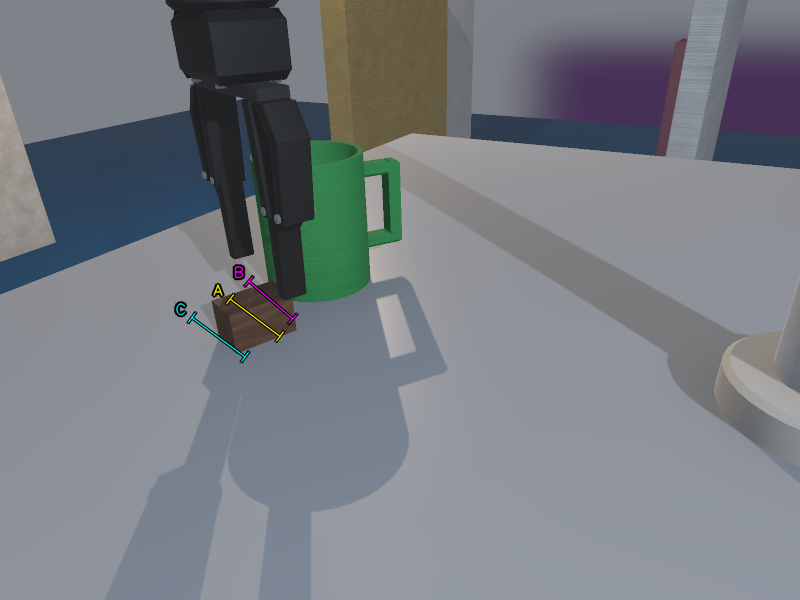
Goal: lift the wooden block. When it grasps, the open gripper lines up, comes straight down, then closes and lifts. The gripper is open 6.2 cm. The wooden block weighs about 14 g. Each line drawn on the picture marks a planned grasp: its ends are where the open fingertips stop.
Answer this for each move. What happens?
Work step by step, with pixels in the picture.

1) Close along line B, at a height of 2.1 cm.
Open fingertips: [248, 281] and [292, 318]
Way in: clear.
The fingers overlap it by 0.4 cm from their tips.
Width at the pads: 2.4 cm
Once gripped, the pads press on it head-on.
Weight: about 14 g
Center of mass: [255, 315], 1.0 cm horizontally from the middle of where it's gripped
The pads can hold that.
Answer: It's held firmly, and lifts cleanly.
